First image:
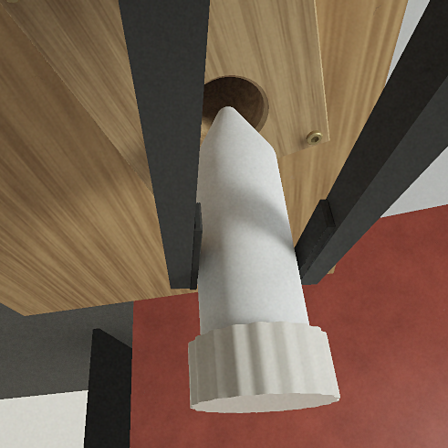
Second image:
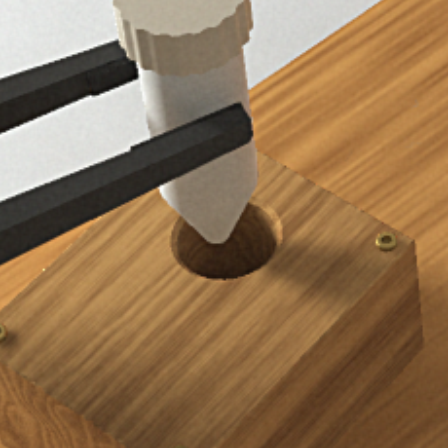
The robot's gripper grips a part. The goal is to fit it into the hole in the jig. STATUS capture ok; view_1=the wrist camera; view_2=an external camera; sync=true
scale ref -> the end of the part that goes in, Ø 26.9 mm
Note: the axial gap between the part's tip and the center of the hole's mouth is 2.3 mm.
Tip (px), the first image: (226, 115)
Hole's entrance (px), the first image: (225, 116)
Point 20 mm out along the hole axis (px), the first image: (230, 157)
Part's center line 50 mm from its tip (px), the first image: (241, 236)
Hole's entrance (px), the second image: (226, 236)
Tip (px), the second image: (217, 234)
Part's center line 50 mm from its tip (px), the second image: (198, 112)
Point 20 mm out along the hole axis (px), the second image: (218, 189)
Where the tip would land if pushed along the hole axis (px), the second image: (218, 239)
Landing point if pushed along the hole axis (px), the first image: (226, 110)
